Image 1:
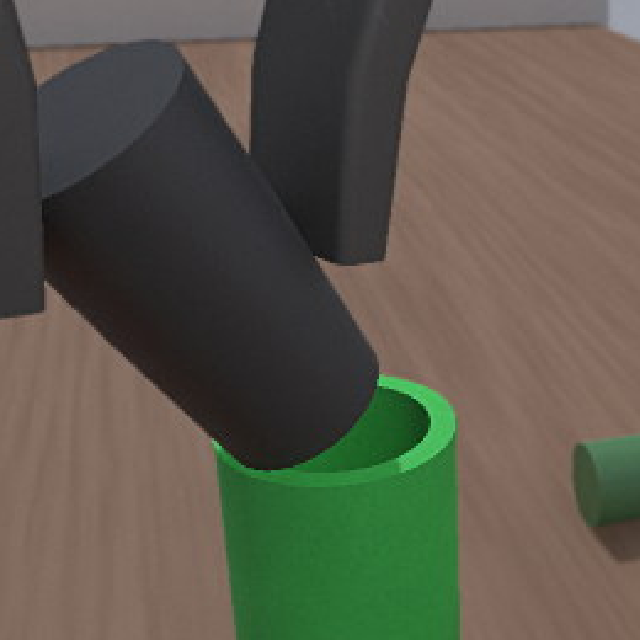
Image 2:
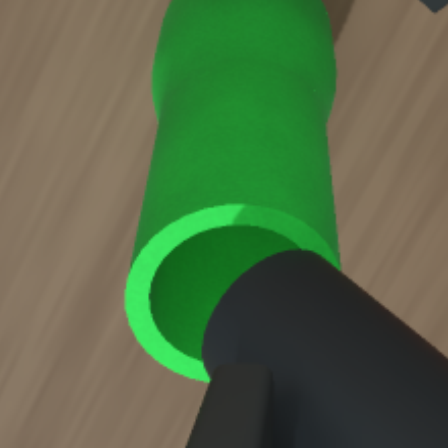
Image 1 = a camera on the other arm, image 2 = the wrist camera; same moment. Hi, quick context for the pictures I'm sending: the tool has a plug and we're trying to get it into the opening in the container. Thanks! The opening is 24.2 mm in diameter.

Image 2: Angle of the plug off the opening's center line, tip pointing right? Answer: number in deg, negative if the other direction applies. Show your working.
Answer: Tip at (271, 320)
20 mm back along its center line: (356, 411)
If it were straight, that would be at (272, 434)
The difference has a component of 84.7 px right
At about 8.2 px/mm, that's 84.7 / 8.2 = 10.3 mm
Its tail end leans asin(10.3 / 20) = 31° that way, so its tip points left
Answer: -31

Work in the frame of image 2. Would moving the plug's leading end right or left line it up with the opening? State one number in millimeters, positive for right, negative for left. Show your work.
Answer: Tip at (271, 320), opening at (235, 296)
Gap along the axis ≈ 5.7 mm
Pushed straight in, it lands at (271, 292)
Its miss has a component of 36.2 px right
Scale that way ≈ 7.04 px/mm
Offset = 36.2 / 7.04 = 5.1 mm
Answer: -5.1
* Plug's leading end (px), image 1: (301, 398)
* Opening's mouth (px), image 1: (336, 425)
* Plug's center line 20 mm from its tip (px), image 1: (211, 290)
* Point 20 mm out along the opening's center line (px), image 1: (326, 280)
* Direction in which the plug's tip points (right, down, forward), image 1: [0.36, 0.65, 0.67]
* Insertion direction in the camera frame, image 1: [-0.01, 0.92, 0.40]
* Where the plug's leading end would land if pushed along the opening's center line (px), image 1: (304, 439)
